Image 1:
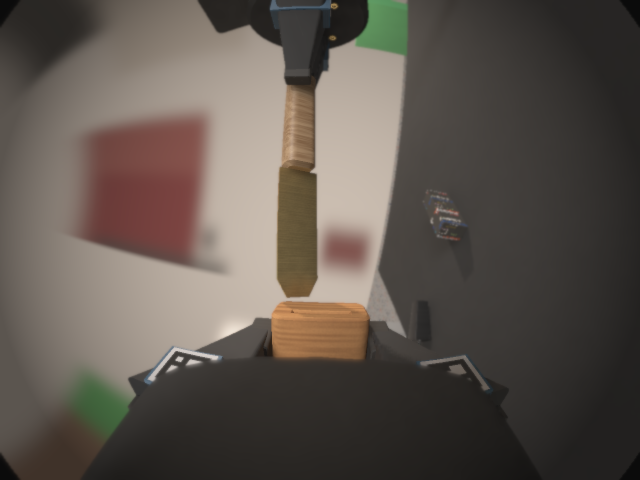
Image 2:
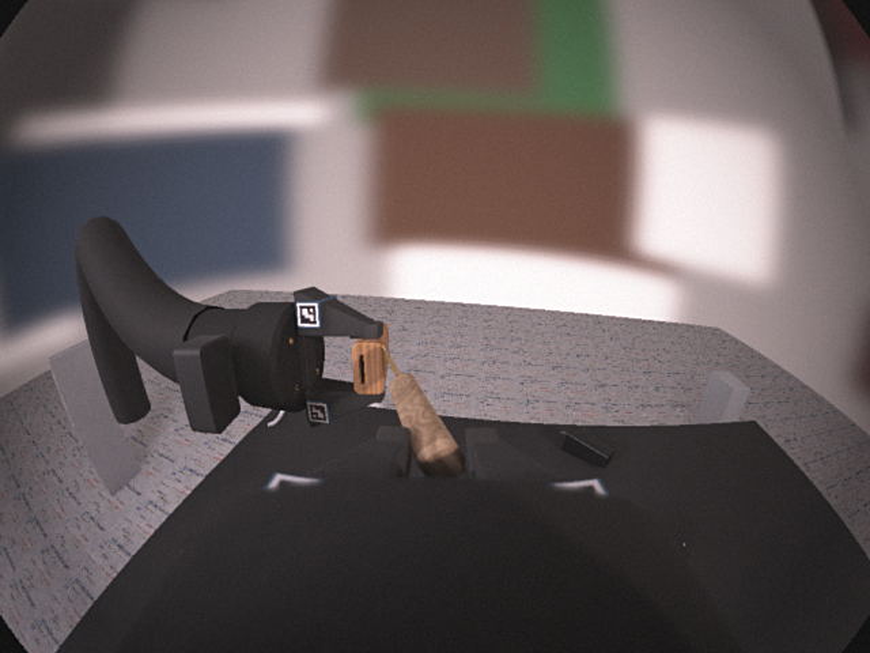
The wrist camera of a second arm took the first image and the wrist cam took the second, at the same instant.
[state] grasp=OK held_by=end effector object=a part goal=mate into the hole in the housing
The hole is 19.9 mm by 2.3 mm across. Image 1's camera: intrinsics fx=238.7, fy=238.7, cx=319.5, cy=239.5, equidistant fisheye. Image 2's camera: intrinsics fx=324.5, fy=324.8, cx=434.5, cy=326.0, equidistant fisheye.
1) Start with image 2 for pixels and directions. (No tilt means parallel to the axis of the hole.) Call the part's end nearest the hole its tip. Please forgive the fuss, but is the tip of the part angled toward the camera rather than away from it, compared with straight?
No
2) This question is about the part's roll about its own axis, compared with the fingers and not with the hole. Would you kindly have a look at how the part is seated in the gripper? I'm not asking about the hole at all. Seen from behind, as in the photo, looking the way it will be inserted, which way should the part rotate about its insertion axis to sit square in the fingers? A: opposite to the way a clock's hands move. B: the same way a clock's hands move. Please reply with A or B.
B
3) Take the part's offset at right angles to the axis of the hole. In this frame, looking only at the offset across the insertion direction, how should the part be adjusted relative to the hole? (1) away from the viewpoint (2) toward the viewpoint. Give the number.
1
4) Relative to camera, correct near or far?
Far
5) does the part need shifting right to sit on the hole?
no
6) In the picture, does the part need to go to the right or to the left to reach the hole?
It needs to go to the left.
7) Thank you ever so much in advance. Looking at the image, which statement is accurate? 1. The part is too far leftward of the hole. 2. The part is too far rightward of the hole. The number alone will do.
2
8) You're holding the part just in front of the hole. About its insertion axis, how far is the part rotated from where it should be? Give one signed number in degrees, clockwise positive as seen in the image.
-29°
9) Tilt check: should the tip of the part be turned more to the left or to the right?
right
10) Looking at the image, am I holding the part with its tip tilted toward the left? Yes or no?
Yes
